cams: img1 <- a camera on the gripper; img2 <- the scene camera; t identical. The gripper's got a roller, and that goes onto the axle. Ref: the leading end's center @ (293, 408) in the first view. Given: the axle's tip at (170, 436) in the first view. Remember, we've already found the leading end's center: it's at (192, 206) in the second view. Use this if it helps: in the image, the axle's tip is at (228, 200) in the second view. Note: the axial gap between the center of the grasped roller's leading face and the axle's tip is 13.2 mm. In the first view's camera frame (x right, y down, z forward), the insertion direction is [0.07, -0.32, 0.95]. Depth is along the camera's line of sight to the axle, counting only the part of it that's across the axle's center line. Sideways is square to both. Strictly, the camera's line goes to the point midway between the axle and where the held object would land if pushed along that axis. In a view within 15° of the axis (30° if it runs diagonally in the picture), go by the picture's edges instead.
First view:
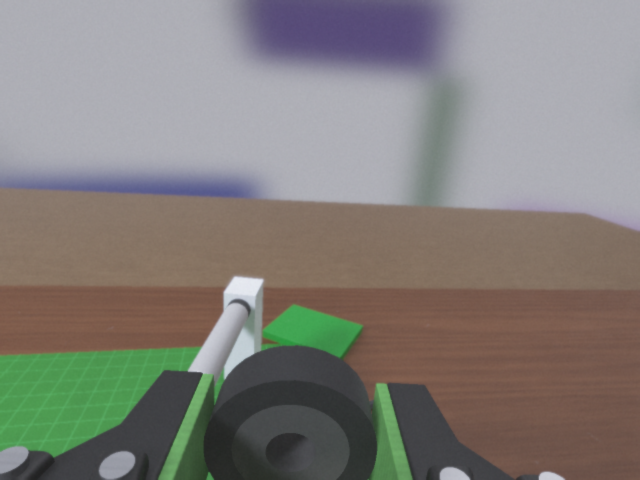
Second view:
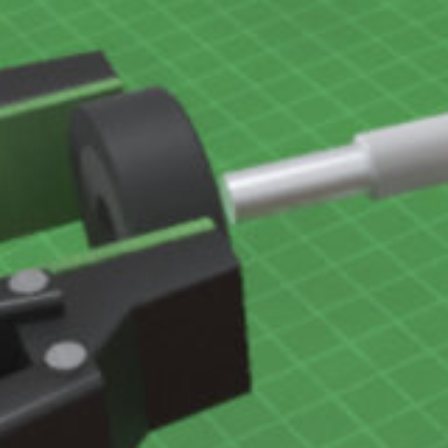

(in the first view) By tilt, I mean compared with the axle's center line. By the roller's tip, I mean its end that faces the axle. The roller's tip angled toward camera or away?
away

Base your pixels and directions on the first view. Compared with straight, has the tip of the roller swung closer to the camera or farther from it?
farther

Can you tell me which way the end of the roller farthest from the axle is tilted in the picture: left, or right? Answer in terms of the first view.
Right

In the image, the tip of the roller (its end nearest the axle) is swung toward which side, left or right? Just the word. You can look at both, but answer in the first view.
left

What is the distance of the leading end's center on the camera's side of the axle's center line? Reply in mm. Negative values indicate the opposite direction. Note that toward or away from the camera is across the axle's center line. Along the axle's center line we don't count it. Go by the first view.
36

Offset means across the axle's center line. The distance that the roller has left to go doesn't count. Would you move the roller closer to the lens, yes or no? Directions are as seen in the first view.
No
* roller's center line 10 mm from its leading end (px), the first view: (291, 444)
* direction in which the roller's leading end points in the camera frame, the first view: [-0.01, -0.32, 0.95]
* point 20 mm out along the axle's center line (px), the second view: (103, 229)
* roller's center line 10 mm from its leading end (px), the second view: (121, 225)
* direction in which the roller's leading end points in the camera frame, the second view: [0.95, -0.25, 0.19]
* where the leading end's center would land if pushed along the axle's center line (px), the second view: (286, 184)
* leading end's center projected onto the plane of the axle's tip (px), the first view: (300, 370)
